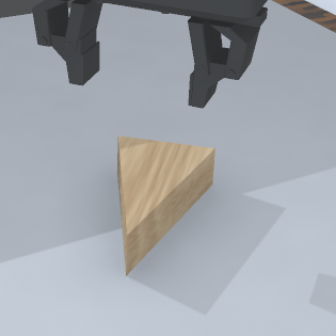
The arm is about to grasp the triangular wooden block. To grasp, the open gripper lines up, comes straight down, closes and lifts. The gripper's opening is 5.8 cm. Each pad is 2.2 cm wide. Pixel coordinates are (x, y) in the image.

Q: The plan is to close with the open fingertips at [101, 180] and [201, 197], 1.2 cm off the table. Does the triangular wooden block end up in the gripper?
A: Yes.
